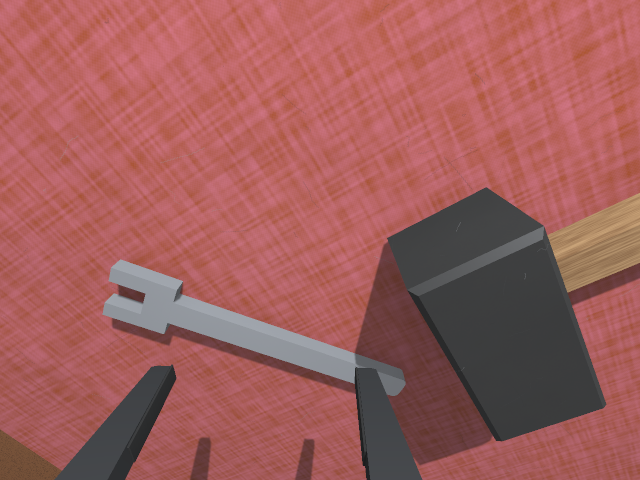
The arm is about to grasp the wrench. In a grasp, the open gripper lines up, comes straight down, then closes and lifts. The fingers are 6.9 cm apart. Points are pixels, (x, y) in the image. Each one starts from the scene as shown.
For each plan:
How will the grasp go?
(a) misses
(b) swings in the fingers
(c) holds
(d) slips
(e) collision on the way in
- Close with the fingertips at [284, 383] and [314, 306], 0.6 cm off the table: c
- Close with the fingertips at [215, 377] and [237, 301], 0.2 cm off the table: c
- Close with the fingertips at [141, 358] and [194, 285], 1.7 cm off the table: a
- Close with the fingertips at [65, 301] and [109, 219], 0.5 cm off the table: a
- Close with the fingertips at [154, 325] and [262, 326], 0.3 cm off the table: e
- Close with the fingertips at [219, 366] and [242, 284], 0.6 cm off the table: c
